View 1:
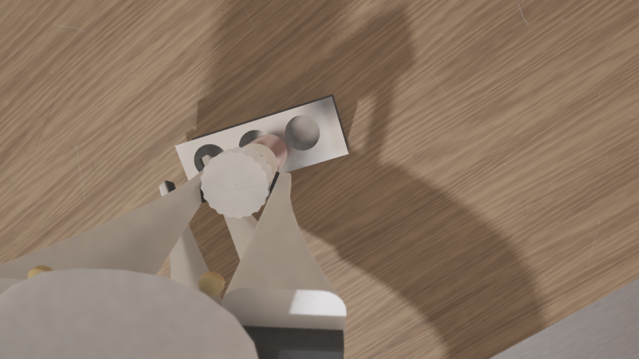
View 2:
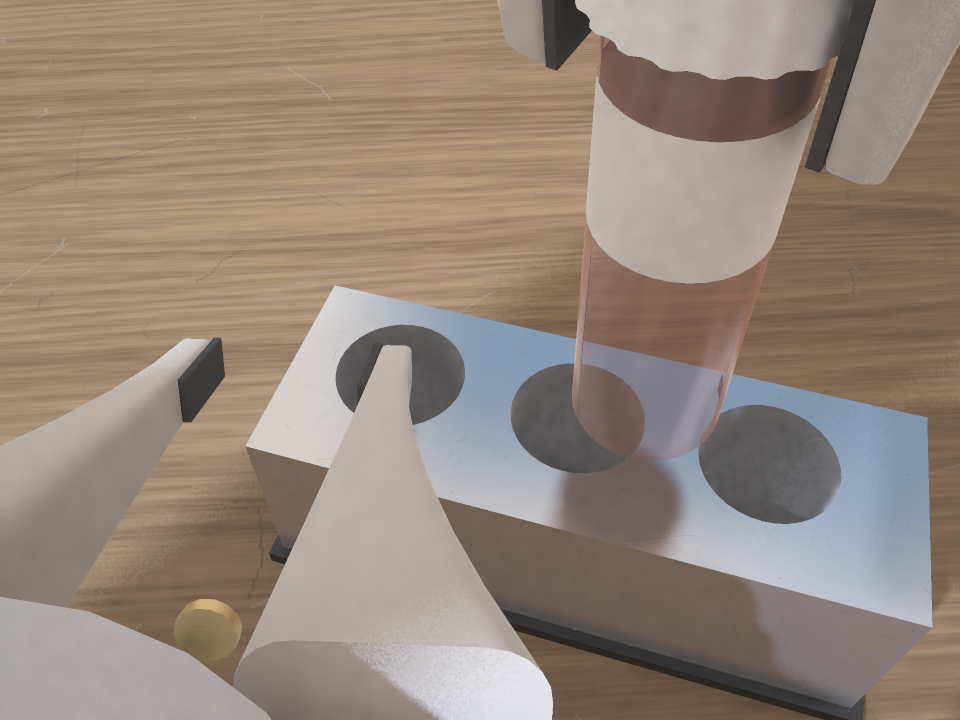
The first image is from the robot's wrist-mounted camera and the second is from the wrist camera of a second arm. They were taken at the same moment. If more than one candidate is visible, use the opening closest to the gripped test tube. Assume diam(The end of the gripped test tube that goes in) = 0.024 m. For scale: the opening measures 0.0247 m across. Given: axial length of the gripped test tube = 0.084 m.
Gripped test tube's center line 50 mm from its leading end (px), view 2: (690, 162)
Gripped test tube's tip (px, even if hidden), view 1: (269, 151)
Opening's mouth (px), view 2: (577, 415)
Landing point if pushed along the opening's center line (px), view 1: (272, 149)
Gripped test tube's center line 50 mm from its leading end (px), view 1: (252, 168)
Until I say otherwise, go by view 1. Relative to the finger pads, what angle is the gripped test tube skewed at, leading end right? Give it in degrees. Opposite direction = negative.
1
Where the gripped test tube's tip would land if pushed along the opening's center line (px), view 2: (632, 450)
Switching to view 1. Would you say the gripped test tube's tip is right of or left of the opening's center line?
Right
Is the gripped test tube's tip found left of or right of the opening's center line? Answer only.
Right
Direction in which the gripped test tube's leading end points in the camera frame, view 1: [0.04, -0.25, 0.97]
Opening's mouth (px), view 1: (256, 147)
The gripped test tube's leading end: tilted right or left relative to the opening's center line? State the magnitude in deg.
Right, 1 degree
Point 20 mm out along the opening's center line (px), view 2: (587, 345)
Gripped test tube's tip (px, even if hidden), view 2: (644, 401)
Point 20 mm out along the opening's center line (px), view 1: (250, 151)
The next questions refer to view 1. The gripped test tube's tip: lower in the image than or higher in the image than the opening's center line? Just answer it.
Lower
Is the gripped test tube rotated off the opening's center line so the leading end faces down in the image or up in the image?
Up
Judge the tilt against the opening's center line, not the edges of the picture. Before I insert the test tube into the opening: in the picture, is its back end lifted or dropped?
Dropped
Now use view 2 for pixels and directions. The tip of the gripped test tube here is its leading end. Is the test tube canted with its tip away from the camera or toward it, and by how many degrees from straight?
Tip away from the camera, 2°
